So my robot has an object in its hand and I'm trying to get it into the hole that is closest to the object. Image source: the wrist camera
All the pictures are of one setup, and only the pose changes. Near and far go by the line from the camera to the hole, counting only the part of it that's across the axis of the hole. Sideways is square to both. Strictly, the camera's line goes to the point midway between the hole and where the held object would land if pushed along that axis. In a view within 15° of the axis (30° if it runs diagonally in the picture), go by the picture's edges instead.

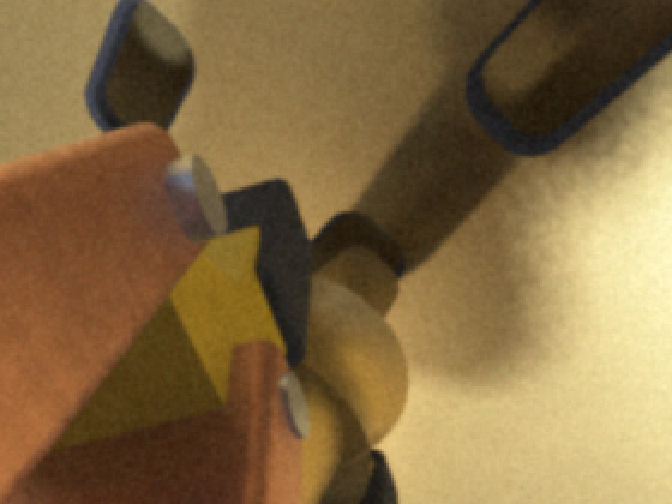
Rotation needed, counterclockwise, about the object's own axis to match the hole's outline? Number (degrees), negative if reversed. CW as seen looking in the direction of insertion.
4
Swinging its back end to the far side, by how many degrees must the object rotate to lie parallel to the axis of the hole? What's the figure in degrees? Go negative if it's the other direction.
5
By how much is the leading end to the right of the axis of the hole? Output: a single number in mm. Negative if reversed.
2.2
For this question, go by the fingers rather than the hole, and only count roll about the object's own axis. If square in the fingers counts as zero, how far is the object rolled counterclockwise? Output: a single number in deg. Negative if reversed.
31

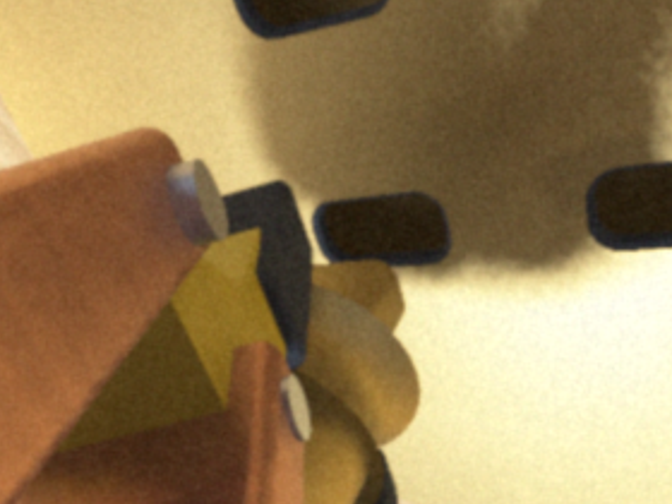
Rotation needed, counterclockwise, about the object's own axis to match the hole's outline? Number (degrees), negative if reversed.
0
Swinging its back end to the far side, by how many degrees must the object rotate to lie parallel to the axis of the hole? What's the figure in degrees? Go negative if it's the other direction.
0
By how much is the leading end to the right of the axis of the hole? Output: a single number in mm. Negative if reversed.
0.0
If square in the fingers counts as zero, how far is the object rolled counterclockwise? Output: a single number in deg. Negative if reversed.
0

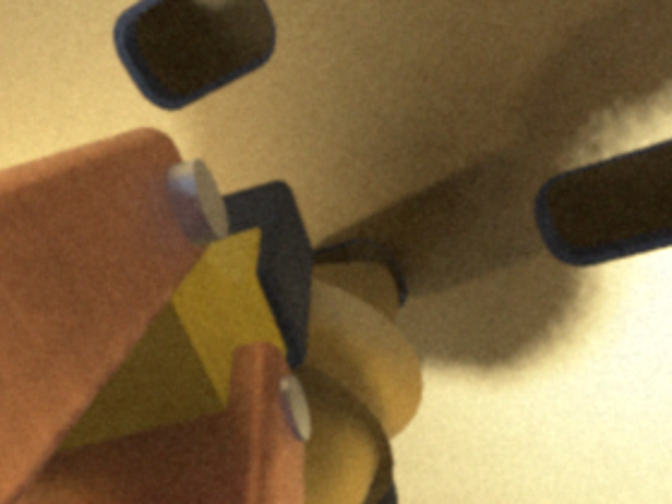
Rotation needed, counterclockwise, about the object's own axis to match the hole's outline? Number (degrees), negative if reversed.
12
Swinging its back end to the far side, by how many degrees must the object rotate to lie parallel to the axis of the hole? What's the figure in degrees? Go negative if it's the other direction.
3
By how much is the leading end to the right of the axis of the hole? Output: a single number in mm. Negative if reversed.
0.4
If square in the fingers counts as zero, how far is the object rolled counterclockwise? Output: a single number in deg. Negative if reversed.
0

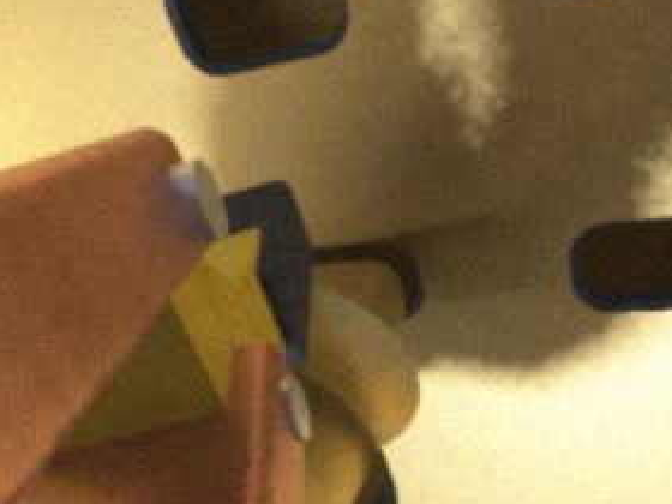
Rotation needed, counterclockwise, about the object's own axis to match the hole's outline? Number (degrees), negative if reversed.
0
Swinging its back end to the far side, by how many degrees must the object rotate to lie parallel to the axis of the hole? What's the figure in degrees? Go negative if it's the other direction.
0
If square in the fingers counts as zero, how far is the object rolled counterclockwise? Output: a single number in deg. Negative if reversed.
0

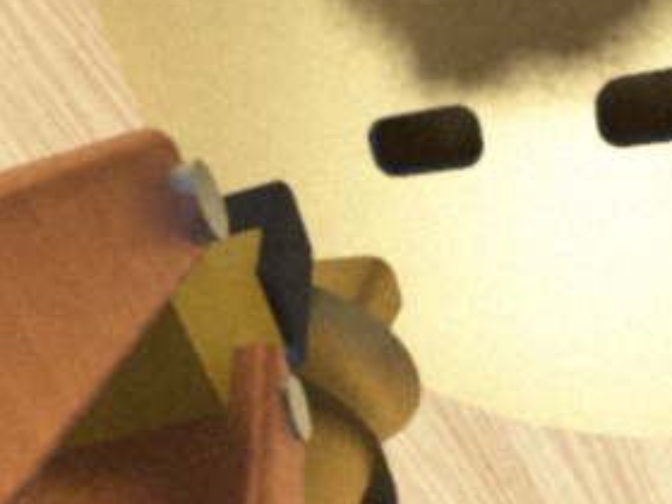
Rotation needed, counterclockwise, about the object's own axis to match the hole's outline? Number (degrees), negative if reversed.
0
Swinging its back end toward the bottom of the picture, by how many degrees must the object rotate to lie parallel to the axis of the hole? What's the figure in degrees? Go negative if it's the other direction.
-2
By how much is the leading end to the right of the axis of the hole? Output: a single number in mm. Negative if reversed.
2.3
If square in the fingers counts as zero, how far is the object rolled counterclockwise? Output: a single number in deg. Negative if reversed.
0

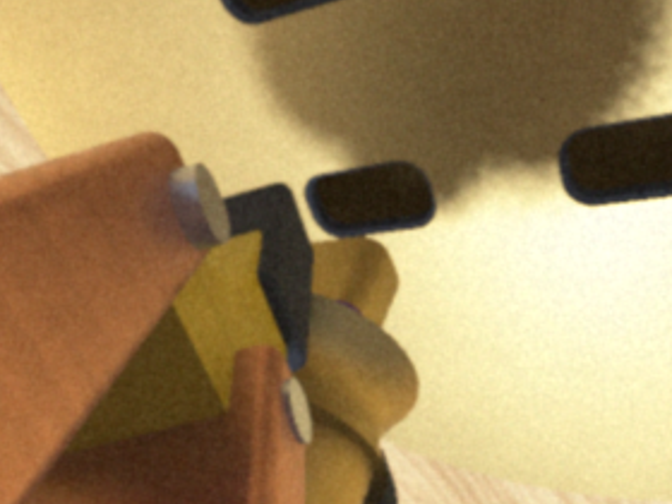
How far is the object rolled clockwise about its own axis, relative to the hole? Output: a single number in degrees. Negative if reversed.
0
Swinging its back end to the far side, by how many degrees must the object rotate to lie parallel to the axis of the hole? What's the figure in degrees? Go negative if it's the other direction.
-4
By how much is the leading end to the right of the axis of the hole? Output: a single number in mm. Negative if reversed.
0.4
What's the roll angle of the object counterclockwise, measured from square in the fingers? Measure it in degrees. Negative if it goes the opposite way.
1

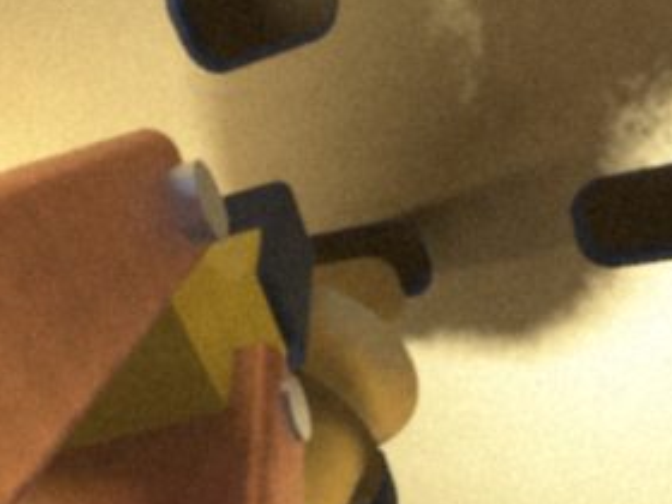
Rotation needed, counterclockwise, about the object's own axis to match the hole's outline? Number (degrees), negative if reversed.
0
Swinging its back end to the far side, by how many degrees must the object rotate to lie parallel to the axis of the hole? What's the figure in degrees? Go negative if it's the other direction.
0
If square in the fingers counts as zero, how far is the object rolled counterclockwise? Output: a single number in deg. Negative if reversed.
5
